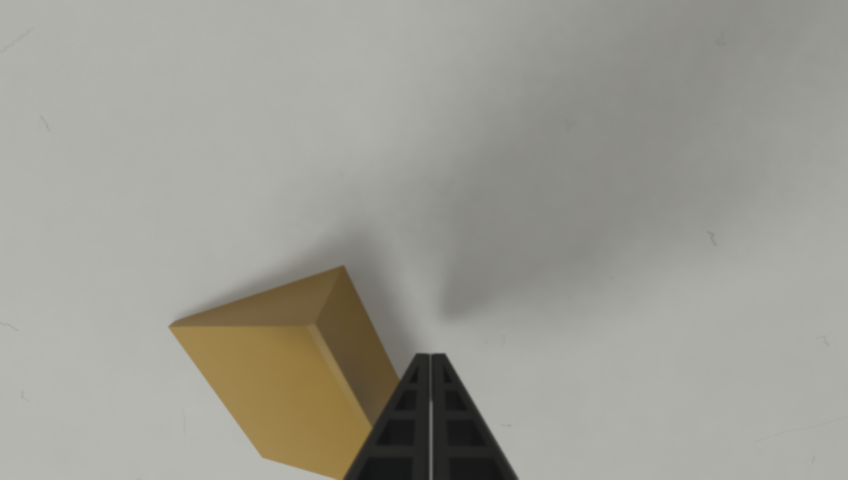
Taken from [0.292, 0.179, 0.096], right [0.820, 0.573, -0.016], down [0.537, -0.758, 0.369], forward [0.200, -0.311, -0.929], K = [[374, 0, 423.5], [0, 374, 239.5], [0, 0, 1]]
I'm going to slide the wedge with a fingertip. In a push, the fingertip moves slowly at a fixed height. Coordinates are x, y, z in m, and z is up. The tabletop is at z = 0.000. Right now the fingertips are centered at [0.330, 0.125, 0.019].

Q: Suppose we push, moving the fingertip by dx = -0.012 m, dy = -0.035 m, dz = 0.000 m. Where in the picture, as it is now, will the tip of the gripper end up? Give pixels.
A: [322, 431]

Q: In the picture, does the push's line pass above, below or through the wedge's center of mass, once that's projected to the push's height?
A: Below it

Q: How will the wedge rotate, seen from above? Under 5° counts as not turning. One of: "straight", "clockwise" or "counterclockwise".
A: clockwise

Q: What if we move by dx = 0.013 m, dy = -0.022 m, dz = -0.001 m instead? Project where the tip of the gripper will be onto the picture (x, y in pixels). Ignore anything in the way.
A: [422, 440]

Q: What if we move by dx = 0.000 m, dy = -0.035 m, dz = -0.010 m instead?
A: [366, 420]

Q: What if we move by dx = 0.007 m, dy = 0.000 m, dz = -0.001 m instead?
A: [453, 380]
